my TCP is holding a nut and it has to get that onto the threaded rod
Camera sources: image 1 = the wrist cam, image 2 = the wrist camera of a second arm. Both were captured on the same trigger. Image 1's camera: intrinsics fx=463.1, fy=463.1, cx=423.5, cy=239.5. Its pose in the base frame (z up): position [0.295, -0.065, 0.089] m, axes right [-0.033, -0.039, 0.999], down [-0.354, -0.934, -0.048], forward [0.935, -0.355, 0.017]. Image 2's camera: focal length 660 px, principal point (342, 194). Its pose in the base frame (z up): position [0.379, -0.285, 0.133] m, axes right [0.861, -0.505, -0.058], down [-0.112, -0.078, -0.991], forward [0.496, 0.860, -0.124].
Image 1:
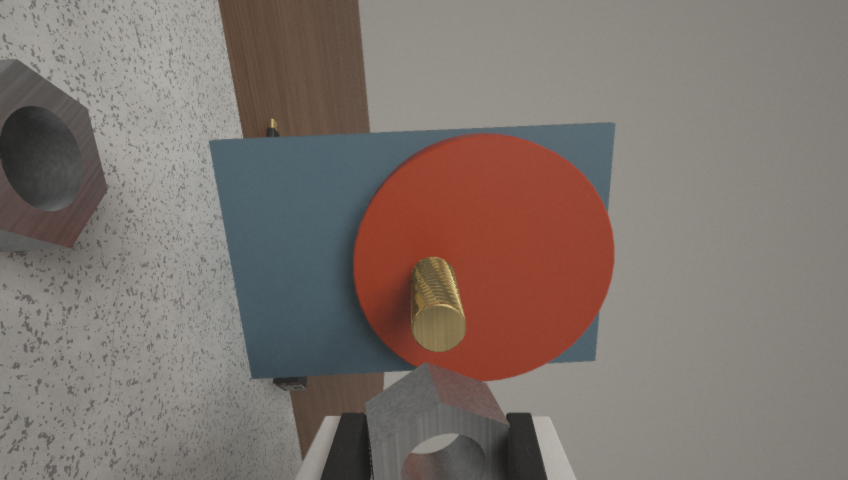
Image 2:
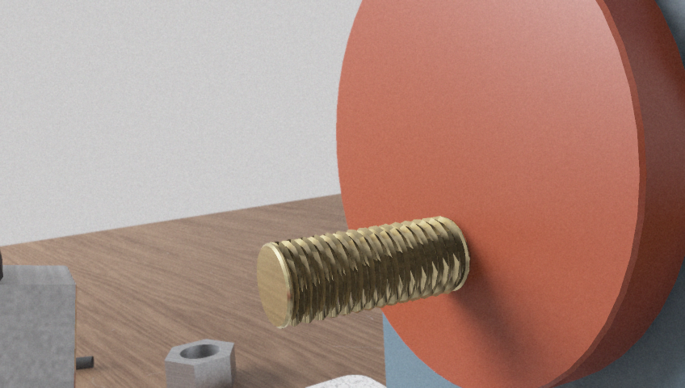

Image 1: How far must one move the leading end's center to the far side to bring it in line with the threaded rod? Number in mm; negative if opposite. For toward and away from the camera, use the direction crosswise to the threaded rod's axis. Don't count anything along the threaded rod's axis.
-3.0
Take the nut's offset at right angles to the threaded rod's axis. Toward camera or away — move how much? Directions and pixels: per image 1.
3.0 mm toward the camera.
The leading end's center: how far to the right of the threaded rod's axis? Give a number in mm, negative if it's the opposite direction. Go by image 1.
-5.8
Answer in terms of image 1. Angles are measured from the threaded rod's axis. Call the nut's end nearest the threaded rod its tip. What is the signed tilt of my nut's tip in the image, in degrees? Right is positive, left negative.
-10°
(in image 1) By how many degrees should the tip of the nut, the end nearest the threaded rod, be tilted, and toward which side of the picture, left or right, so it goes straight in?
10° to the right
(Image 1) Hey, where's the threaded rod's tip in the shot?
(439, 329)
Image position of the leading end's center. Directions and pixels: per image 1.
(428, 421)
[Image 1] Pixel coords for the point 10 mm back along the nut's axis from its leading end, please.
(436, 448)
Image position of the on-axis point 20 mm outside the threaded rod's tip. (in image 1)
(443, 360)
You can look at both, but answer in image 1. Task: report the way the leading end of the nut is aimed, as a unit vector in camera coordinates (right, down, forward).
[-0.20, -0.29, 0.93]
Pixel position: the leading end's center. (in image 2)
(65, 357)
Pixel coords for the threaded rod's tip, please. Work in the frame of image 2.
(271, 286)
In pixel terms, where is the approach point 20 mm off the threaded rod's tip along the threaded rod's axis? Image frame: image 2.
(182, 302)
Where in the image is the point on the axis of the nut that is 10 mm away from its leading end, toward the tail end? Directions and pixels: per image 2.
(6, 360)
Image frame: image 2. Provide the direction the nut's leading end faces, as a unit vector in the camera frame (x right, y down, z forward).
[0.88, 0.06, 0.46]
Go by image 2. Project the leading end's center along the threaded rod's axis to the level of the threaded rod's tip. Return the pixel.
(278, 314)
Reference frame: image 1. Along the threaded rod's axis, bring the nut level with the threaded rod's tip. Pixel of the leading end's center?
(423, 338)
